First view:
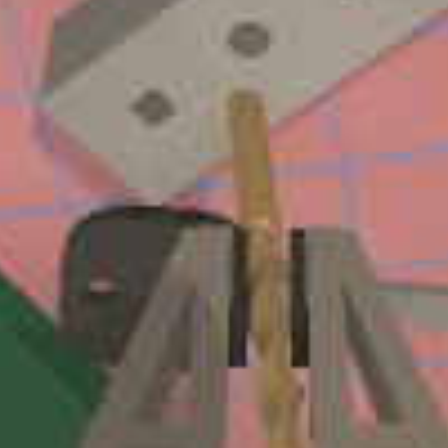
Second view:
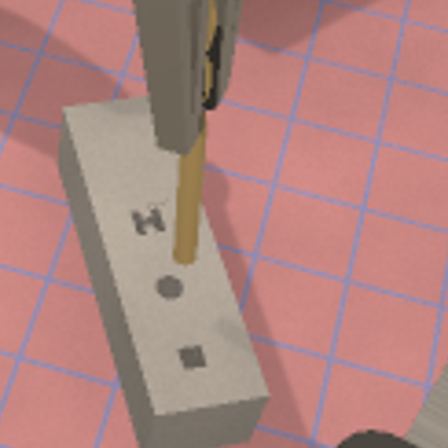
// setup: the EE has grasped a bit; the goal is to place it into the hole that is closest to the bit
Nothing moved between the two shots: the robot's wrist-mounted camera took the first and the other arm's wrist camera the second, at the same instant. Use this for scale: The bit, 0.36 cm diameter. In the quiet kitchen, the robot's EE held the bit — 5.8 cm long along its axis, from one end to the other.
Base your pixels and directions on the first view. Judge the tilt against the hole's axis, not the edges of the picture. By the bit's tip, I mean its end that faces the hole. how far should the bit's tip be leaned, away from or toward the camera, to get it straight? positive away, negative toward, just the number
-8°
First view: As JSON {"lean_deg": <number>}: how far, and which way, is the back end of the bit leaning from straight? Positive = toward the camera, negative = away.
{"lean_deg": 8}
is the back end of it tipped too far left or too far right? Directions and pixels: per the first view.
right
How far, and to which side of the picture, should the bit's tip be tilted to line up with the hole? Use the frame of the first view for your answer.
4° to the right
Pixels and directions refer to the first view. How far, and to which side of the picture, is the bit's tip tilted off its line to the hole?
4° to the left
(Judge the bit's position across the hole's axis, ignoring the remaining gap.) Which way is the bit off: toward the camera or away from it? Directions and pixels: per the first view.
Away from the camera, 1 mm.
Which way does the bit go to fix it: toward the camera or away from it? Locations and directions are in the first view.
Toward the camera, 1 mm.
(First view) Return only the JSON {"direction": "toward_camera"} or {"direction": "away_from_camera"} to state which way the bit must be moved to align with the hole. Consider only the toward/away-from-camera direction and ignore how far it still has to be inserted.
{"direction": "toward_camera"}
